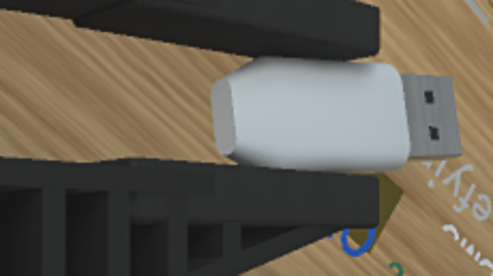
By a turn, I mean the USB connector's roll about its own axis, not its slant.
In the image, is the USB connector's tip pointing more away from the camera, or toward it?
away
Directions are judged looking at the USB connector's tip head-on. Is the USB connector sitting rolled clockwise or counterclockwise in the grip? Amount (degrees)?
5.8 deg clockwise
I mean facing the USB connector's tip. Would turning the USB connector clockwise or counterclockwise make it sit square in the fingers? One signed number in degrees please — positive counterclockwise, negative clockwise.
5.8
